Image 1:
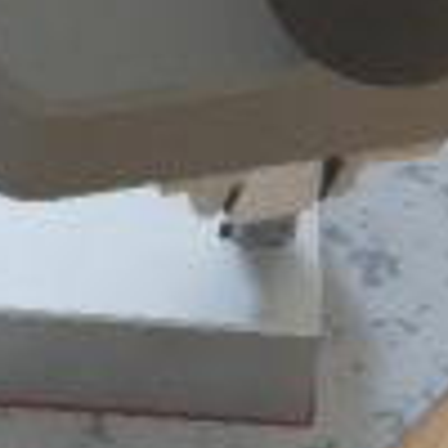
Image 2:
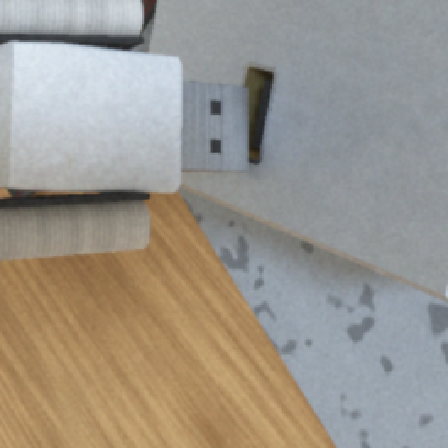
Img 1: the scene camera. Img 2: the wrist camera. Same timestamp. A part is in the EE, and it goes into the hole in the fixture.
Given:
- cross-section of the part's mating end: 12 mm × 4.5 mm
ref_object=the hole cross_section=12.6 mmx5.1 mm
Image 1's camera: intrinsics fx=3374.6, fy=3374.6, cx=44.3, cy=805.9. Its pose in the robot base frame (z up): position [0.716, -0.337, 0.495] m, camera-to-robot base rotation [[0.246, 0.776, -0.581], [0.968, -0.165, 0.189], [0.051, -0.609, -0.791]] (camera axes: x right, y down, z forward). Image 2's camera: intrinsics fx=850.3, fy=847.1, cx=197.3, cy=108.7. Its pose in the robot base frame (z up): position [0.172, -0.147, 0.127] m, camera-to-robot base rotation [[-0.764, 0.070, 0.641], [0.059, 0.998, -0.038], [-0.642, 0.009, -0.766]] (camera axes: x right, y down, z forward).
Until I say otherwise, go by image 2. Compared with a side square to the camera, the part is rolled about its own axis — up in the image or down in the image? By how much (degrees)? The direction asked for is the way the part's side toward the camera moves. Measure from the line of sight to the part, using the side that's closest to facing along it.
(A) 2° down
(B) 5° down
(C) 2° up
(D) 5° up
D
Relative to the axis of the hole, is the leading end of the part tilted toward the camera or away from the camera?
toward
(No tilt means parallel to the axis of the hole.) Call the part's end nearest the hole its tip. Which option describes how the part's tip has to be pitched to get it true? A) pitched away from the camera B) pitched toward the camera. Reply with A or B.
A
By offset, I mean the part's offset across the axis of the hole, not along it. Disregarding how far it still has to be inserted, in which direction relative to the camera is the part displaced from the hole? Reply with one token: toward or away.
away
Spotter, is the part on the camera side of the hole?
No
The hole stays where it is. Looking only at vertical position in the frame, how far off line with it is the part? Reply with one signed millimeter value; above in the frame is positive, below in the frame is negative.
-2 mm
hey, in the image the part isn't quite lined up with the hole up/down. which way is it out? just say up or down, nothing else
down
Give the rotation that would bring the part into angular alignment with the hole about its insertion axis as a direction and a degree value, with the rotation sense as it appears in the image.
clockwise 17 deg
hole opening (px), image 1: [249, 232]
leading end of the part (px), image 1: [263, 235]
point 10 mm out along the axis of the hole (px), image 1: [254, 198]
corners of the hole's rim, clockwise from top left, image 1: [218, 220], [281, 225], [280, 244], [218, 239]
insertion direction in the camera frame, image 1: [-0.05, 0.53, 0.85]
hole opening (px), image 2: [253, 113]
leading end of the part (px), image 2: [239, 129]
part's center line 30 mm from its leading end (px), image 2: [42, 117]
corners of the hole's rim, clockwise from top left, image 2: [248, 65], [275, 72], [258, 161], [232, 151]
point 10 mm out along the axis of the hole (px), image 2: [202, 112]
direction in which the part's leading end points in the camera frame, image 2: [0.82, 0.06, 0.57]
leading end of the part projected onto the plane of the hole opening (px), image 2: [243, 129]
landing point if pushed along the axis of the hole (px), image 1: [263, 238]
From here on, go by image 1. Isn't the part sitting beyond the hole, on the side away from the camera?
No
